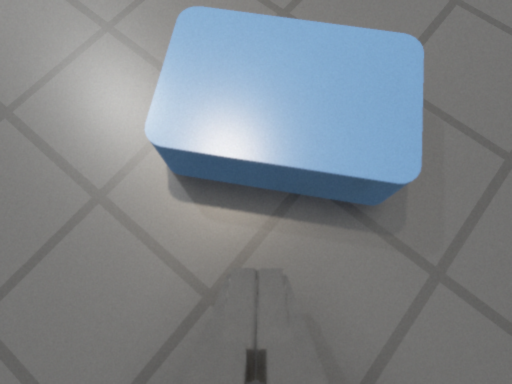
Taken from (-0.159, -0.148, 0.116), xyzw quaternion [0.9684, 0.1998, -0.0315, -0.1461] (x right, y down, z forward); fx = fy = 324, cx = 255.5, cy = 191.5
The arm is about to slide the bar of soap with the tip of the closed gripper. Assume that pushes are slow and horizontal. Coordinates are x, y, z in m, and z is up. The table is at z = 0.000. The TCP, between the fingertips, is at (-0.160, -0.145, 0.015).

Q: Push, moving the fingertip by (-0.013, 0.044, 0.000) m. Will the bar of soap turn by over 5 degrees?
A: No

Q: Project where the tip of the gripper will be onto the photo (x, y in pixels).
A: (273, 144)
